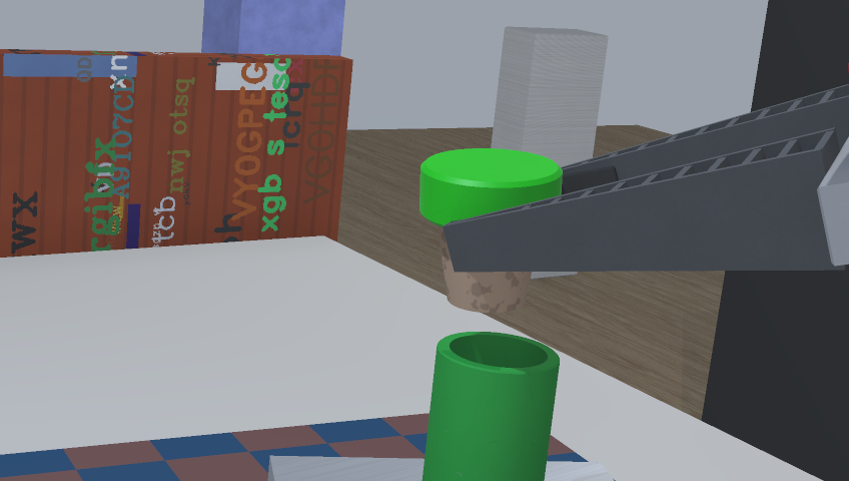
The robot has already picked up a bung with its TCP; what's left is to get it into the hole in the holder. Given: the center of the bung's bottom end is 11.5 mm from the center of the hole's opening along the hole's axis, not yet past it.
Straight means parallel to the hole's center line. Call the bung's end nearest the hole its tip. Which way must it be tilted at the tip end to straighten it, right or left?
left
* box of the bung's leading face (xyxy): [447, 285, 525, 312]
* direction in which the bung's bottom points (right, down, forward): [-0.02, 0.95, 0.31]
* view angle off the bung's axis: 70.0 deg
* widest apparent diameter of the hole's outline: 99 px
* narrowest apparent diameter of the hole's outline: 31 px
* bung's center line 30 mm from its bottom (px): [491, 172]
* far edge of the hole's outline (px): [499, 335]
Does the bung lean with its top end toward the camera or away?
toward
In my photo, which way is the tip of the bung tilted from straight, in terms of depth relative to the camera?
Away from the camera
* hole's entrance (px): [498, 350]
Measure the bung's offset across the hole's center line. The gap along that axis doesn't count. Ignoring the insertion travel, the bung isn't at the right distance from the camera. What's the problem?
It's too far from the camera.
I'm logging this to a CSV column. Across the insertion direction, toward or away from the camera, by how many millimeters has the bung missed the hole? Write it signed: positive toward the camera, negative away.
-1.6
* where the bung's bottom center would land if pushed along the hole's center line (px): [480, 346]
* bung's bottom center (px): [486, 298]
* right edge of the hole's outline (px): [547, 356]
